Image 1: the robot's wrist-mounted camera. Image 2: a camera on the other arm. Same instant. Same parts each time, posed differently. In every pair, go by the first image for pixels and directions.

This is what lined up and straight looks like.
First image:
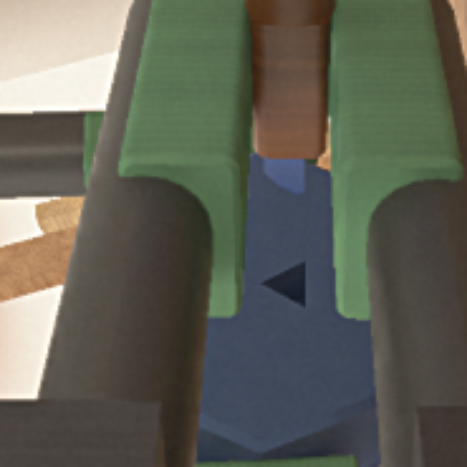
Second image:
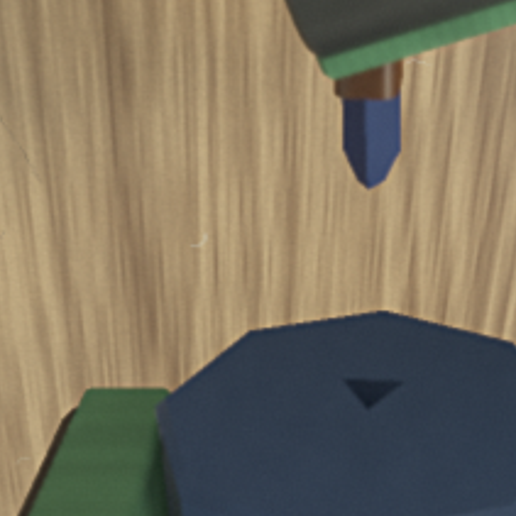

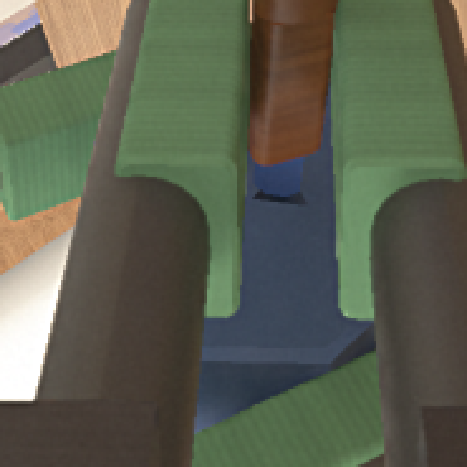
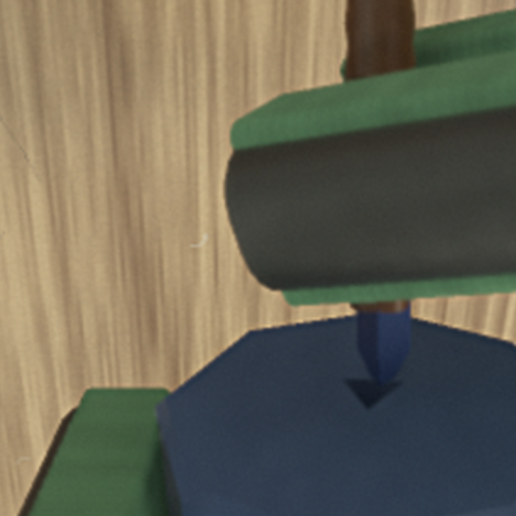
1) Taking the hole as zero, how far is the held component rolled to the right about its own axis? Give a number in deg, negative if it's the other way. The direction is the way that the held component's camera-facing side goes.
-1.0
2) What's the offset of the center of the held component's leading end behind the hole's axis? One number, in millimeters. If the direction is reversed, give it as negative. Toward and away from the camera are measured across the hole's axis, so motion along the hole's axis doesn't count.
-1.4
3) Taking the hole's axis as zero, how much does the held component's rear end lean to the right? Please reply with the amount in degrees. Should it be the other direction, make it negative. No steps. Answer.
2.4
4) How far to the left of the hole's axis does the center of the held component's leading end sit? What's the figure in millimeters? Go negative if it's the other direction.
0.5
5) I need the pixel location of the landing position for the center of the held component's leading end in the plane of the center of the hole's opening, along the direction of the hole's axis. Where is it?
[276, 199]
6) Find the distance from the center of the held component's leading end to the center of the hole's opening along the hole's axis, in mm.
1.8
